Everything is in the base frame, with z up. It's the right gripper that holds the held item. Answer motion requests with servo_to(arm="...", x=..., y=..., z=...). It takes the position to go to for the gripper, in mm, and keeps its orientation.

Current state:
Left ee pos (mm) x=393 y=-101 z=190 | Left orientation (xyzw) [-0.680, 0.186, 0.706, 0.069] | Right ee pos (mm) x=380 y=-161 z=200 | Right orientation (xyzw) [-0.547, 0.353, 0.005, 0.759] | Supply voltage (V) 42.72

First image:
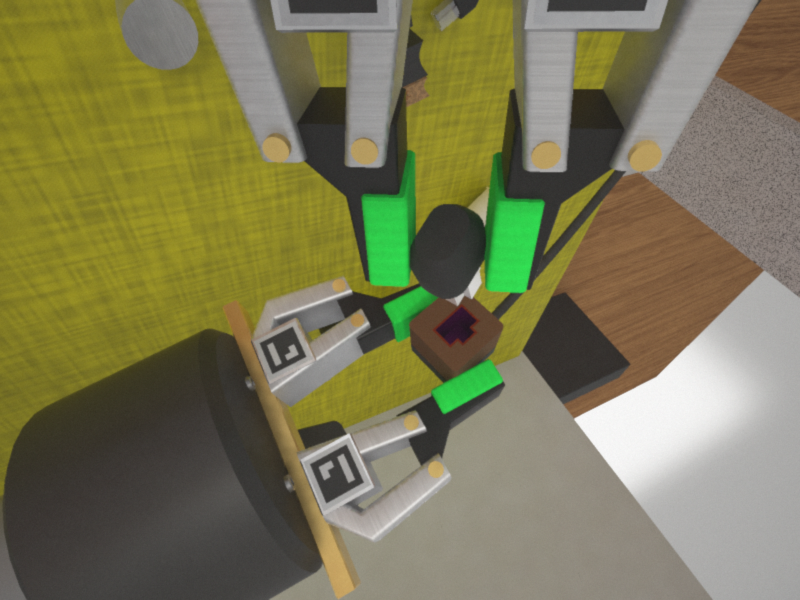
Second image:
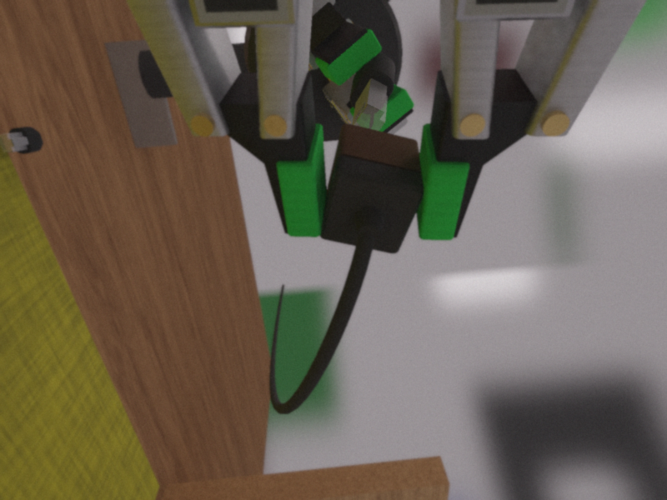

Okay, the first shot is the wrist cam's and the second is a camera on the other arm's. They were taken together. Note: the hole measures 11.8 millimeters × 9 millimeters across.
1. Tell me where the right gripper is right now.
x=380 y=-161 z=200
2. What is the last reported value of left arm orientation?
[-0.680, 0.186, 0.706, 0.069]
